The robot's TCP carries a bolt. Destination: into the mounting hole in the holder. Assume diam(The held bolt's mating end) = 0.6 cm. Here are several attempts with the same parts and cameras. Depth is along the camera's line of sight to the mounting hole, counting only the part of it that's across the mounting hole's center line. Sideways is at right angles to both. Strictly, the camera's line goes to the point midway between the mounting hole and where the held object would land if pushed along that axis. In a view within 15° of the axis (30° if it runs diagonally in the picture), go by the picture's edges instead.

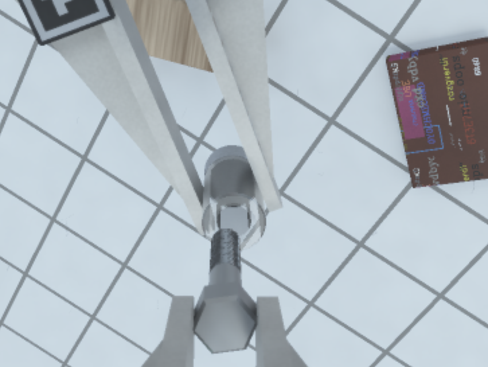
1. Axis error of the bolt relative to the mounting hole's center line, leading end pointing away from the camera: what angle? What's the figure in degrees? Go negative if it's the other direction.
6
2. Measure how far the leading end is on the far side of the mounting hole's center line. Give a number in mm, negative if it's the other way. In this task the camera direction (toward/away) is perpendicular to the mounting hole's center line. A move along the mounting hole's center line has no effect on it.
-1.0
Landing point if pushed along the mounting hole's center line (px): [225, 219]

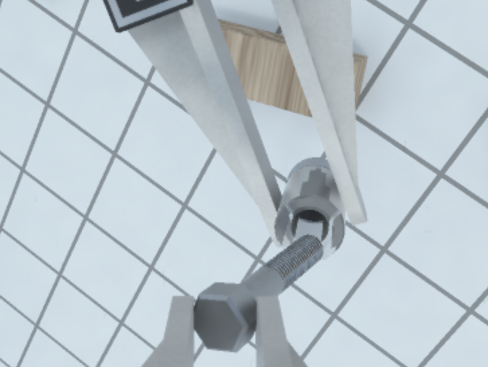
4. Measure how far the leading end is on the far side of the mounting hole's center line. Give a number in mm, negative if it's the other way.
3.6
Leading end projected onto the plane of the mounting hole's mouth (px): [310, 246]

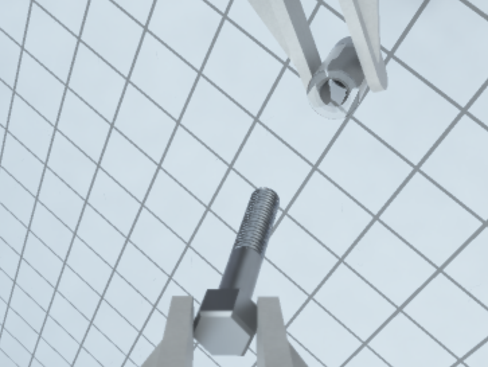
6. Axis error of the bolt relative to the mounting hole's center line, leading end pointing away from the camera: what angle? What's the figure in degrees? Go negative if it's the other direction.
-3
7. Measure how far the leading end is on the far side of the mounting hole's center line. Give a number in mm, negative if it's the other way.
1.6
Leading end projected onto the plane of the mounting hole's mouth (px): [327, 98]

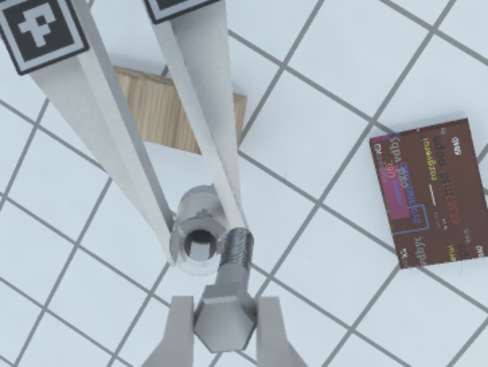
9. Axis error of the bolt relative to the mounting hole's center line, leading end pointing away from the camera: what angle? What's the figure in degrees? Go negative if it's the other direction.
-4
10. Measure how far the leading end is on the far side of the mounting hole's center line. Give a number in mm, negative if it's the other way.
-6.2
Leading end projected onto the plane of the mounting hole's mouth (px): [238, 221]

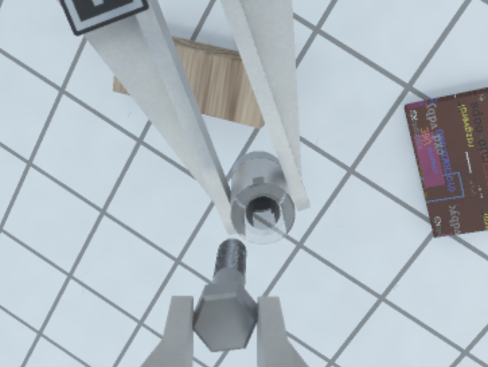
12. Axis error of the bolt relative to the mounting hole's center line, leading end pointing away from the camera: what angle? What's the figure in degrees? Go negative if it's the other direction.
3
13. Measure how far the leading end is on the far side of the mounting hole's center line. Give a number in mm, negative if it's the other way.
4.3
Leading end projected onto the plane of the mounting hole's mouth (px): [232, 235]
